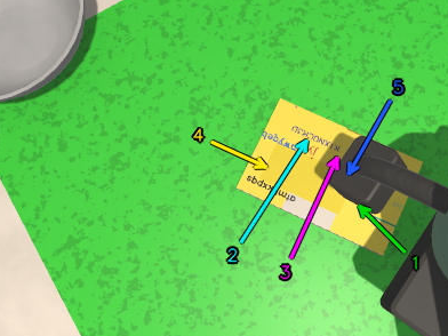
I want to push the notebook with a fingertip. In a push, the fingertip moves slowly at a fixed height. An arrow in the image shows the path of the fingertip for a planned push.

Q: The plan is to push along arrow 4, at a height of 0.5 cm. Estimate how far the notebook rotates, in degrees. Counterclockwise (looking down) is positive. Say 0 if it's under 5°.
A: 0
